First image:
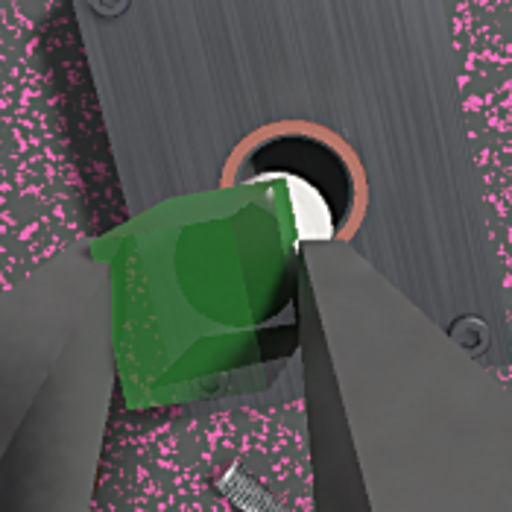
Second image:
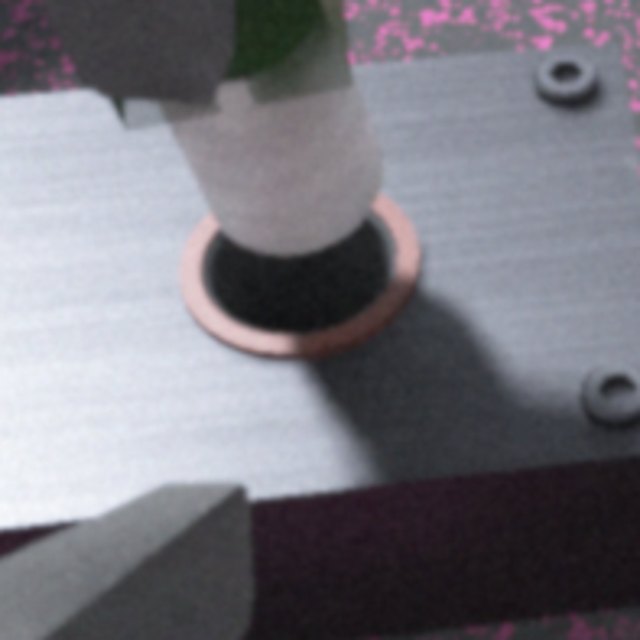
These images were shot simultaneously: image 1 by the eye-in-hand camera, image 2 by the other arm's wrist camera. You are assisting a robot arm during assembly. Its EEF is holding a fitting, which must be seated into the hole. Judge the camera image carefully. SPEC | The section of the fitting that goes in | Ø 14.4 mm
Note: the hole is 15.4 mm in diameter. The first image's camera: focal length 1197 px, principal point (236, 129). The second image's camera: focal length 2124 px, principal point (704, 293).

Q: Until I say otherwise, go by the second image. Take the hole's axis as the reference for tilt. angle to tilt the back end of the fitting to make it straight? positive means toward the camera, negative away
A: -4.8°

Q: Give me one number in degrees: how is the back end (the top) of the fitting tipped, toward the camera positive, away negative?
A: +4.8°

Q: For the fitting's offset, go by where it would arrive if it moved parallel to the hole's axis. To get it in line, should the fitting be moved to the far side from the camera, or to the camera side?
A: To the far side from the camera, 2 mm.

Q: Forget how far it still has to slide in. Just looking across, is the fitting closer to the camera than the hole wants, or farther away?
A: closer

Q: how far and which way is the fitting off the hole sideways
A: 1 mm right

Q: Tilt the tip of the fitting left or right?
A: Left

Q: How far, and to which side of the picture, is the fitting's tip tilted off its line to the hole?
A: 8.3° to the right

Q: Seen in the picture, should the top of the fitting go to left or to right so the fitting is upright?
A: right
